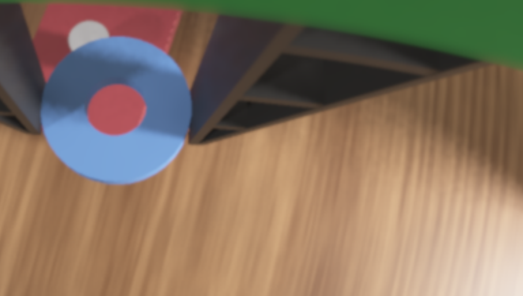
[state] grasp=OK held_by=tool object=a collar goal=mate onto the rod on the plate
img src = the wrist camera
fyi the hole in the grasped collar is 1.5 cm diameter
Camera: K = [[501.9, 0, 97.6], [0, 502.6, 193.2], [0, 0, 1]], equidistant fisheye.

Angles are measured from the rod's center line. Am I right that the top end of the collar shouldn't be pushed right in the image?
No
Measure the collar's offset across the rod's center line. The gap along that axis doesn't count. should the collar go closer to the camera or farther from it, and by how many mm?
farther from the camera, 36.2 mm
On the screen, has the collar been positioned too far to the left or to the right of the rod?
It has been positioned too far to the right.
